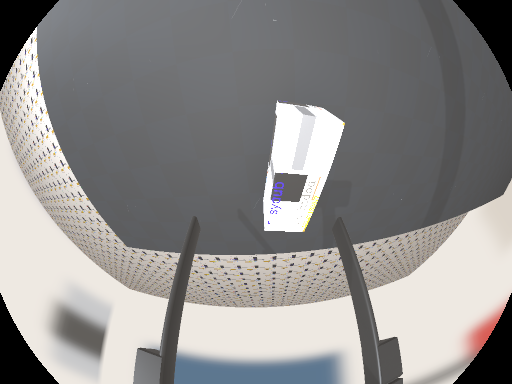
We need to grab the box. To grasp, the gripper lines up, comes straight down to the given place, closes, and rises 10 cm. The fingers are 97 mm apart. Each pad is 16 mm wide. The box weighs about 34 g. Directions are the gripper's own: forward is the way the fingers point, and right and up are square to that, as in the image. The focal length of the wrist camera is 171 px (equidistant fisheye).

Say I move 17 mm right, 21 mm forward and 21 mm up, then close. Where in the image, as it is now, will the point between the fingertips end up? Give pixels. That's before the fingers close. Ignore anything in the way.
[294, 181]

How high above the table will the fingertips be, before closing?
34 mm

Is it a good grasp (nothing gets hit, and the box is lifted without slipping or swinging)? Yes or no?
Yes
